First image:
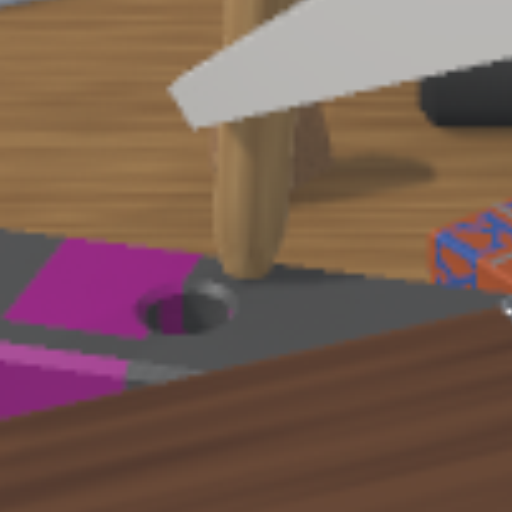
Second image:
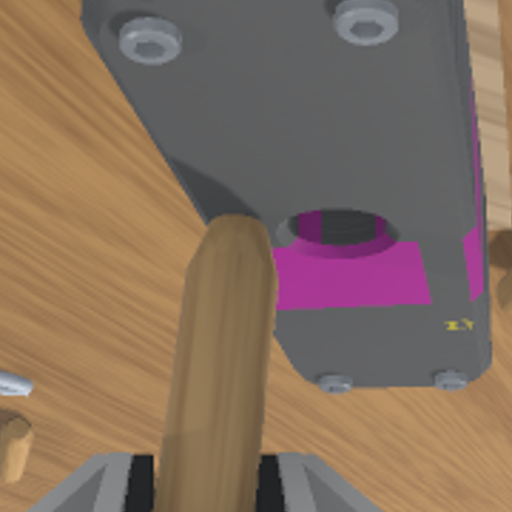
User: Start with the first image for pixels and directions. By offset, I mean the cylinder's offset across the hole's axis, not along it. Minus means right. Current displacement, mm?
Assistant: -7.2 mm
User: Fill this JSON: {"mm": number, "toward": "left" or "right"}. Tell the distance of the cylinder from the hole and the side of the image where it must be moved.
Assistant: {"mm": 7.2, "toward": "left"}
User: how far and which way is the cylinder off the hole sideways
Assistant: 7.2 mm right
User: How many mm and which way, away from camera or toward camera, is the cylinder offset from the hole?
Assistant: 6.7 mm away from the camera.
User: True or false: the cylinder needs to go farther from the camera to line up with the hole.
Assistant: False
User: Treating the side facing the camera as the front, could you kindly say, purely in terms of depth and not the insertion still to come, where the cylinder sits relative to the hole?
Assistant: Behind it
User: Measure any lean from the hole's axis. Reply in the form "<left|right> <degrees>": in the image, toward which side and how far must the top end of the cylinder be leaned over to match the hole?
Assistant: left 7
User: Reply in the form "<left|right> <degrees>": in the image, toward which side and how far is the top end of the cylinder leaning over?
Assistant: right 7
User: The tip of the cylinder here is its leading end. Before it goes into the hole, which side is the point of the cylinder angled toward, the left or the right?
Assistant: It's angled toward the left.
